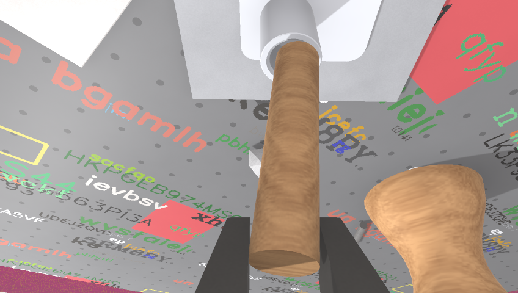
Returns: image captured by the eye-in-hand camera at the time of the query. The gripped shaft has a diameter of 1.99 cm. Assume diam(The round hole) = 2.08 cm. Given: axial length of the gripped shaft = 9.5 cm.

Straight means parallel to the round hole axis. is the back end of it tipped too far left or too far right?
left

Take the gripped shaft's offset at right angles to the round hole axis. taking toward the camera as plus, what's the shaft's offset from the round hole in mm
+3.4 mm

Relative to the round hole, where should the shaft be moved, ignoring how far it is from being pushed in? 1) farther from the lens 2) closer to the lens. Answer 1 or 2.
1

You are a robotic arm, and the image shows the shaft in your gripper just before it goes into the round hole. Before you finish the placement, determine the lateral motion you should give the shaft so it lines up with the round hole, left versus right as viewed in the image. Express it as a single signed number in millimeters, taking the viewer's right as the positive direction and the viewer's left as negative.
-3.0 mm

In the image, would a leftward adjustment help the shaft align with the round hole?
Yes

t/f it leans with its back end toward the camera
true
